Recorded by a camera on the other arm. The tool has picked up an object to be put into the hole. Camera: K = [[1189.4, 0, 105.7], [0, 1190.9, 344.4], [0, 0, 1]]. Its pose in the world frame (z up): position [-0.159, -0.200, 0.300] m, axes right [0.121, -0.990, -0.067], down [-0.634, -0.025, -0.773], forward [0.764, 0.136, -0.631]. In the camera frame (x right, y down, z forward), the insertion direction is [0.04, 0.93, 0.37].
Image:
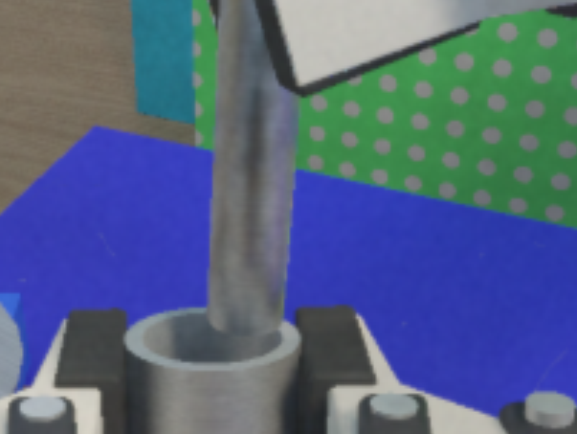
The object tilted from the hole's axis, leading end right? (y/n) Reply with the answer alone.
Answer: No

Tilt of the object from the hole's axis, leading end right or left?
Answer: Left

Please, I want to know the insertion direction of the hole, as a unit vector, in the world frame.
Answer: [-0.30, -0.01, -0.95]

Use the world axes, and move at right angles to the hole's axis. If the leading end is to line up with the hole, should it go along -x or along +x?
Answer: -x

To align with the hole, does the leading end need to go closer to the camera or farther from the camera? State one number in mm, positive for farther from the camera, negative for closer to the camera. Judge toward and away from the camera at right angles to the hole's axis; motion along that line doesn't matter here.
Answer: -3.1

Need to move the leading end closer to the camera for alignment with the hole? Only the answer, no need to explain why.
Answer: Yes

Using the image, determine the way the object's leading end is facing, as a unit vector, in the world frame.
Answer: [-0.14, 0.04, -0.99]

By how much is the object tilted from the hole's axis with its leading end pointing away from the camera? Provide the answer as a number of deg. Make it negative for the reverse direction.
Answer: 10

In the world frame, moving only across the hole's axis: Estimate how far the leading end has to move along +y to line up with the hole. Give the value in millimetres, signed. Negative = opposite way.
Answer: 3.7
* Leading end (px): [245, 317]
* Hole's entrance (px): [211, 336]
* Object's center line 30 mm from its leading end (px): [259, 68]
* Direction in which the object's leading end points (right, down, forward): [0.01, 0.85, 0.52]
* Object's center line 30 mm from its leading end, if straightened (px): [246, 57]
